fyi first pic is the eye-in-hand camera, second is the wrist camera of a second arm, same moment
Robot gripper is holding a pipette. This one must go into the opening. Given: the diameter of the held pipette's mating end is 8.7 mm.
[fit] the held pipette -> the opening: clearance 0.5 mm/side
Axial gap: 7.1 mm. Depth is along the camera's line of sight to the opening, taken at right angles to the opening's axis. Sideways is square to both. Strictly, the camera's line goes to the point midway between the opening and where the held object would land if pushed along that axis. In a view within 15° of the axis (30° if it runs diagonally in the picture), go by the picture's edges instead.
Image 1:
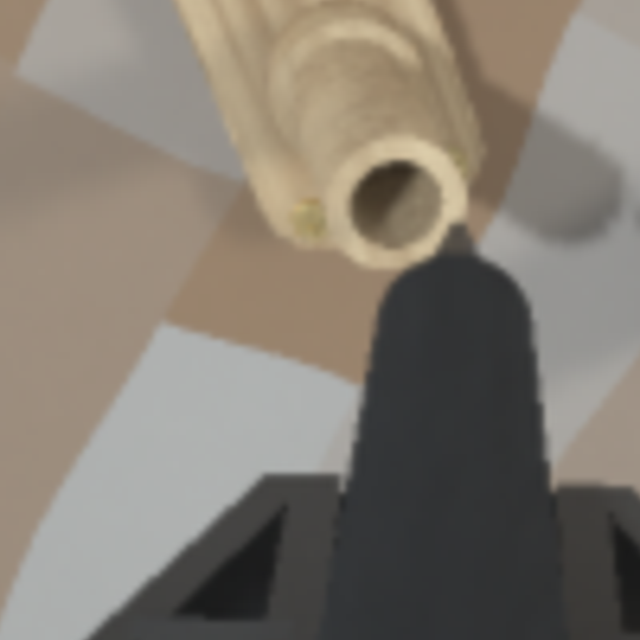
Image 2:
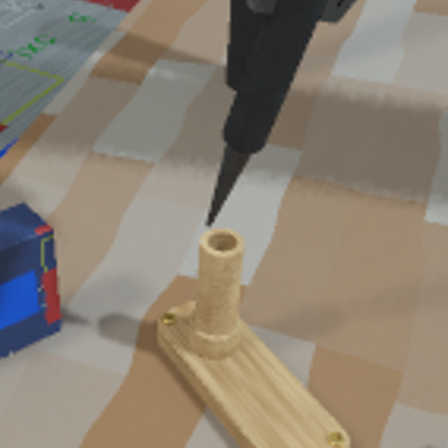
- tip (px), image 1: (457, 228)
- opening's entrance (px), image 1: (396, 204)
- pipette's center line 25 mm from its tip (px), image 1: (455, 295)
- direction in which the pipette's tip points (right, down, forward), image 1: [0.01, -0.21, 0.98]
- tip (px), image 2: (208, 225)
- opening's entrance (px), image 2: (222, 241)
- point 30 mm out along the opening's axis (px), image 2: (229, 162)
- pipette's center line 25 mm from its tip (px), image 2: (232, 166)
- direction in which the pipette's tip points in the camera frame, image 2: [-0.23, 0.62, 0.75]
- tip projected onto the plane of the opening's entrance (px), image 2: (207, 243)
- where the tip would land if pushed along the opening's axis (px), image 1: (445, 202)

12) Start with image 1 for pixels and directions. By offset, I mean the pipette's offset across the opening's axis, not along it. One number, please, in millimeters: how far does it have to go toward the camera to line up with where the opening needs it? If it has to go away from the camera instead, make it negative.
+2.0 mm

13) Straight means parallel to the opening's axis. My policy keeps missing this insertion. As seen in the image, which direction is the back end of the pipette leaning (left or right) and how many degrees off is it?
Left, 6 degrees

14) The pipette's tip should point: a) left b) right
a

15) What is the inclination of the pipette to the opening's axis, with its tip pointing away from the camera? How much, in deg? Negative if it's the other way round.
13

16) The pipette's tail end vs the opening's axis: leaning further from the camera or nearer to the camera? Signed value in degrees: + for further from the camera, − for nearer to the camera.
-13
